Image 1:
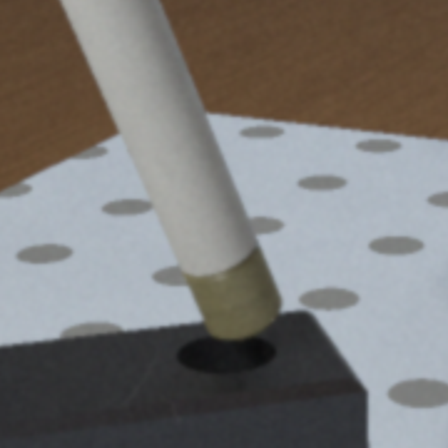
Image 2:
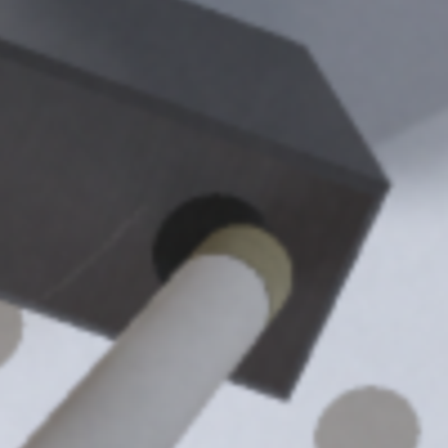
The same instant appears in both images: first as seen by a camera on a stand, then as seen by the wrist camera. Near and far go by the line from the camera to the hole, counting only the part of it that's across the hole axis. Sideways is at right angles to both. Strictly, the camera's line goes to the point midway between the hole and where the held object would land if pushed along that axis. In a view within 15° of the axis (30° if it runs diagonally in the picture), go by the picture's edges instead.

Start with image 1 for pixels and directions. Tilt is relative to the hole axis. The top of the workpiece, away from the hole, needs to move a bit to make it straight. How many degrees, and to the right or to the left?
18° to the right

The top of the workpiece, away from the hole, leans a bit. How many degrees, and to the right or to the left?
18° to the left

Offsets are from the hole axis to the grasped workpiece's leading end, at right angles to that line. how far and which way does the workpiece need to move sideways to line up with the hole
2.6 mm left

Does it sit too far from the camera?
Yes.

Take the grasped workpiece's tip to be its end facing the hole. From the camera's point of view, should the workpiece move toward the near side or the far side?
Toward the near side.

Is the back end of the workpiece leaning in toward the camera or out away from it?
toward

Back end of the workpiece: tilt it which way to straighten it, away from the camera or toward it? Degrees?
Away from the camera, 12°

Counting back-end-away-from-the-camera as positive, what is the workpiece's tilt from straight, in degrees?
-12 degrees
